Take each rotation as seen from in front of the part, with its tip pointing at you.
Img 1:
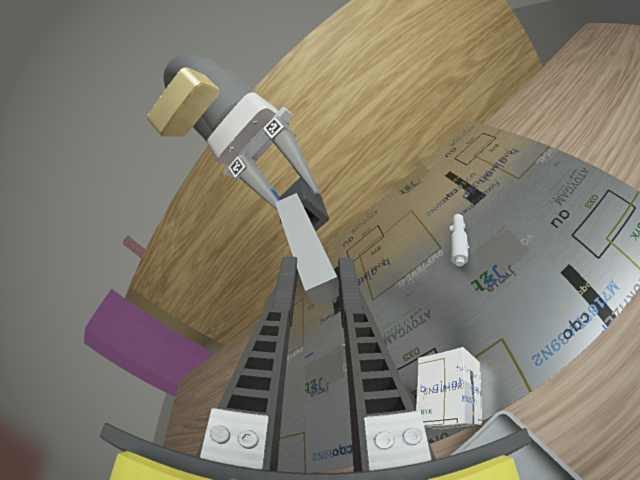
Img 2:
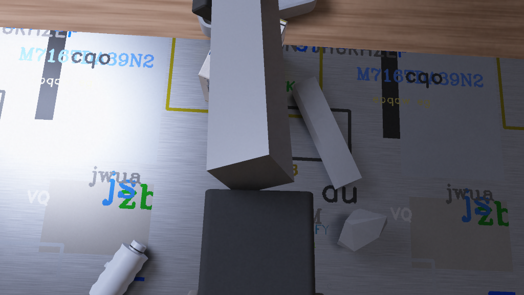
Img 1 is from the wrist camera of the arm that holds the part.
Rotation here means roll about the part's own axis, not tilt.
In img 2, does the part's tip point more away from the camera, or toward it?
Toward

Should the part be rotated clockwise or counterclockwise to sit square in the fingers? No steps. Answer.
Counterclockwise

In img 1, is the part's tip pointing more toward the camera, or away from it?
Away

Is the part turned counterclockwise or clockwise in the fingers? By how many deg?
Clockwise, 18°
